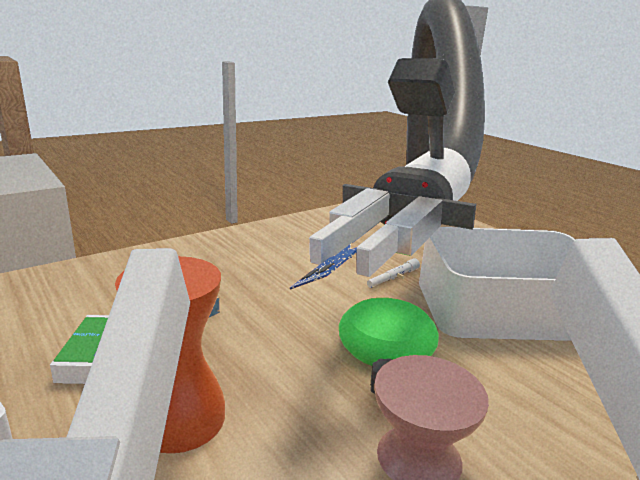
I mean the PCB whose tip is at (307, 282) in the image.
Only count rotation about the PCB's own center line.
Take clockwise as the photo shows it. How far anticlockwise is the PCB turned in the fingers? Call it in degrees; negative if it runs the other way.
31
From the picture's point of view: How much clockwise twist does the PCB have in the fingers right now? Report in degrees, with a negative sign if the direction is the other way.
-31
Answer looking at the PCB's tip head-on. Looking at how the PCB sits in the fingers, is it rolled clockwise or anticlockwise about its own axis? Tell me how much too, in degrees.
31° anticlockwise
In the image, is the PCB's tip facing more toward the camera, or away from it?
toward
